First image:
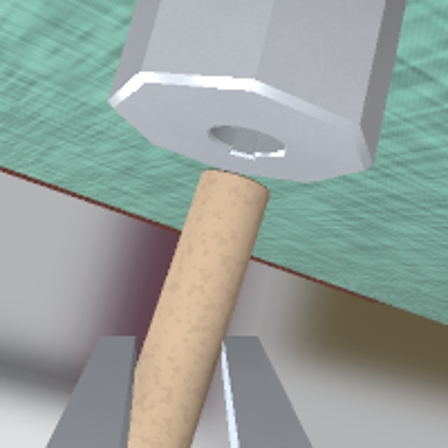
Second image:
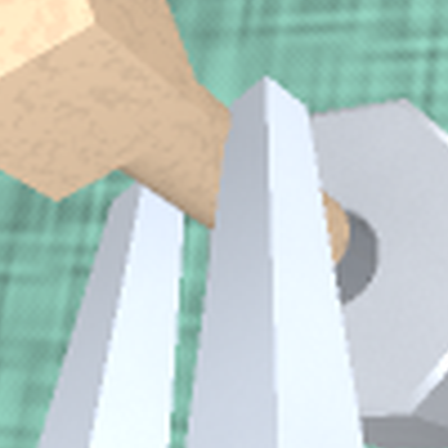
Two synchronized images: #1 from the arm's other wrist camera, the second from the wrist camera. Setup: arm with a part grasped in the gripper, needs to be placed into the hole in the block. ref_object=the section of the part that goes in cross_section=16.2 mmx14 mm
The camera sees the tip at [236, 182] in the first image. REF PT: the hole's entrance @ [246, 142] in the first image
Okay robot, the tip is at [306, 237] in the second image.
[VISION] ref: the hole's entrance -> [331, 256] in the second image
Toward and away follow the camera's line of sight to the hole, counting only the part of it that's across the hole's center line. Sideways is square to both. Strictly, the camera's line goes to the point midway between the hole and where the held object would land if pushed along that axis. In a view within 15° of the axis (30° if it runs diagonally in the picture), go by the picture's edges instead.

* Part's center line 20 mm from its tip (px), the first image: [204, 279]
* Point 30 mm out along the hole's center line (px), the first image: [209, 290]
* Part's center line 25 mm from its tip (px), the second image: [238, 185]
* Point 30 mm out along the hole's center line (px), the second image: [240, 206]
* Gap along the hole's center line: 8.1 mm
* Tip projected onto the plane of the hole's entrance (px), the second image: [328, 249]
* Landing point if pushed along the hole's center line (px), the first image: [245, 144]
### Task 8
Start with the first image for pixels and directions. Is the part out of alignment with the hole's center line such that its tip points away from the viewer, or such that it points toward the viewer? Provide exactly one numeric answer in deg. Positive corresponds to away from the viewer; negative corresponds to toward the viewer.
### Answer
0
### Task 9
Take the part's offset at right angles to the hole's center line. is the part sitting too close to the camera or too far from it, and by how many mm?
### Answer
too far from the camera, 1.3 mm
